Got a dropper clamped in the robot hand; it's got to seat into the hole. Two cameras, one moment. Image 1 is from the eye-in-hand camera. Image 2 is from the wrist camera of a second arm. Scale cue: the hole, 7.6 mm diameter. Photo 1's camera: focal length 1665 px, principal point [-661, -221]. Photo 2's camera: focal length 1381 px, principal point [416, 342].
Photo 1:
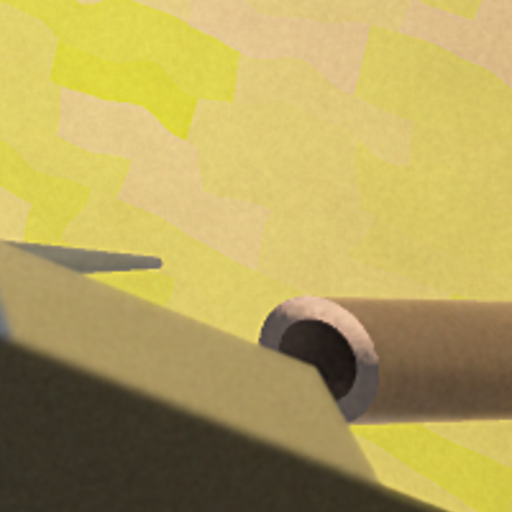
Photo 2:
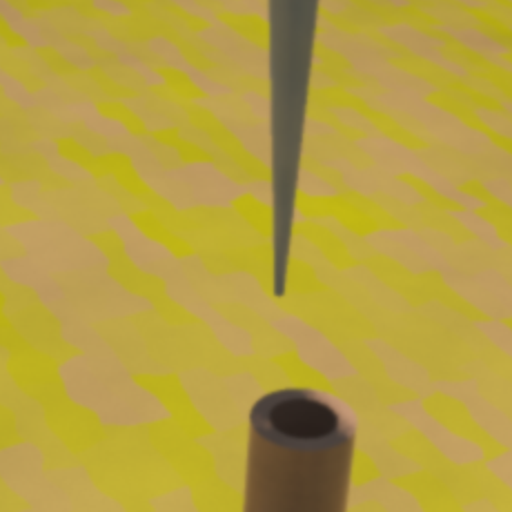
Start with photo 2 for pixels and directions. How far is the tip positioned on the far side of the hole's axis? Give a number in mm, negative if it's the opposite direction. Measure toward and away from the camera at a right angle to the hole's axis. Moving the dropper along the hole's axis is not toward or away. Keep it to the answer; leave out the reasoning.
12.8

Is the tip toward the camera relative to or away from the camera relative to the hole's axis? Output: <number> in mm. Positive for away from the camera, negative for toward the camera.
12.8

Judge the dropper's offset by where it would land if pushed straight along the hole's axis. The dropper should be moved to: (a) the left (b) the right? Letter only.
b

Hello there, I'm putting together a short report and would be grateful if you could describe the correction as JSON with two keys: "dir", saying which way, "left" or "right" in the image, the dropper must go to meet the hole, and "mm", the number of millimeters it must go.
{"dir": "right", "mm": 3.9}

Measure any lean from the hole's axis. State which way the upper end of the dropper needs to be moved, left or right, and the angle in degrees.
Right, 2 degrees

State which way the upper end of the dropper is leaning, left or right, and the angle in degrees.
Left, 2 degrees
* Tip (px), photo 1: [157, 262]
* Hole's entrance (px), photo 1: [316, 360]
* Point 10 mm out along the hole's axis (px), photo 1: [251, 360]
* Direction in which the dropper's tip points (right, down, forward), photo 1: [0.89, 0.14, 0.44]
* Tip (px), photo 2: [279, 294]
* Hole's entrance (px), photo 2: [303, 418]
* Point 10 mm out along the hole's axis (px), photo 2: [311, 340]
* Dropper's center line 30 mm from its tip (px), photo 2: [291, 38]
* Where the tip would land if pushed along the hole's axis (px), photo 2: [274, 352]
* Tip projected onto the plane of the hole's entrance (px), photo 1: [207, 264]

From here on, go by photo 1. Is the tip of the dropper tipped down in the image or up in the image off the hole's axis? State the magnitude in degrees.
Up, 1°
